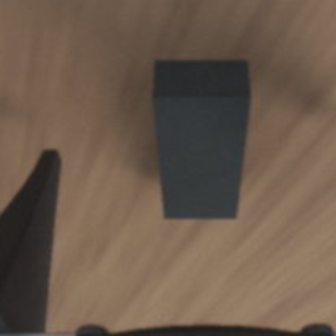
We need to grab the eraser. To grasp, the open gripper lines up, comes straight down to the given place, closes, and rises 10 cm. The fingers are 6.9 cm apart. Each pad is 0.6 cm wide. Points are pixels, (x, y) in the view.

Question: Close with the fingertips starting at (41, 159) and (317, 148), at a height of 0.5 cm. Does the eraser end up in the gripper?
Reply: Yes.
